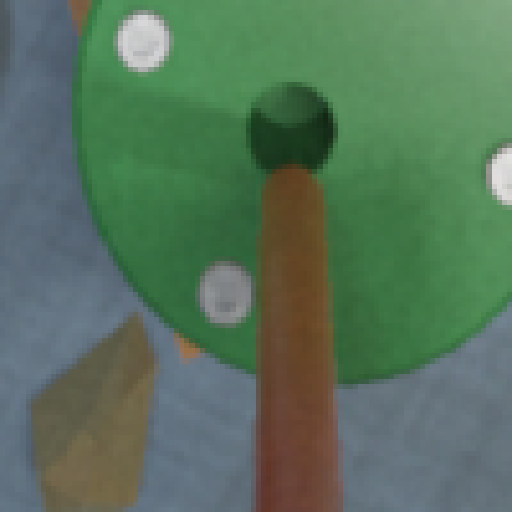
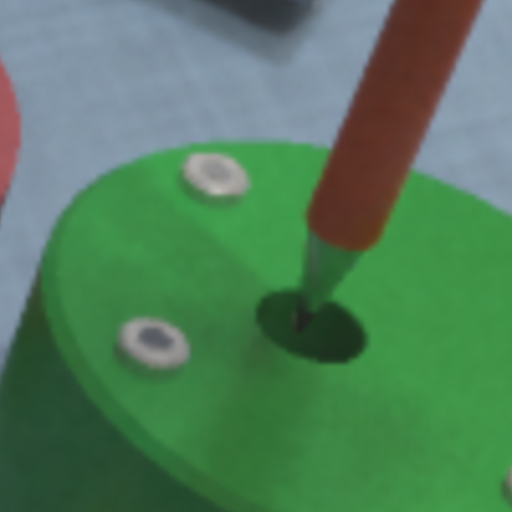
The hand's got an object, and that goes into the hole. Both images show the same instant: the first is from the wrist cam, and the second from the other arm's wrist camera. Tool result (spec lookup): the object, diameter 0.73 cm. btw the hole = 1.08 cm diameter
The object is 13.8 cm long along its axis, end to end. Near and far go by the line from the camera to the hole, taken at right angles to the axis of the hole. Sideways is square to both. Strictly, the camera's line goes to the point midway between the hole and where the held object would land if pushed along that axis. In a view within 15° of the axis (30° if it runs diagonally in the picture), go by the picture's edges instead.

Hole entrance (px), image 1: (291, 131)
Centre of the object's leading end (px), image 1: (291, 166)
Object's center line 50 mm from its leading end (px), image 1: (294, 326)
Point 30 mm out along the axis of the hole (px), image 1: (292, 213)
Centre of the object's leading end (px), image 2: (297, 330)
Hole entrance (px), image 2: (311, 324)
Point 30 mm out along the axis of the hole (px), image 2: (419, 74)
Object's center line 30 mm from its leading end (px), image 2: (405, 78)
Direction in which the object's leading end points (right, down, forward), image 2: [-0.16, 0.75, 0.64]
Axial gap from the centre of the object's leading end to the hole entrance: 1 mm
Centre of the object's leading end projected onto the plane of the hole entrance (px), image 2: (293, 339)
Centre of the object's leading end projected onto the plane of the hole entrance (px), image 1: (291, 163)
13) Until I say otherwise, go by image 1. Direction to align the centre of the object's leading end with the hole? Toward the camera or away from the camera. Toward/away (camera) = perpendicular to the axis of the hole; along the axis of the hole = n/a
Toward
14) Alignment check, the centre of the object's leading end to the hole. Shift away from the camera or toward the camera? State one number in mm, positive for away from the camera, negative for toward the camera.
-4
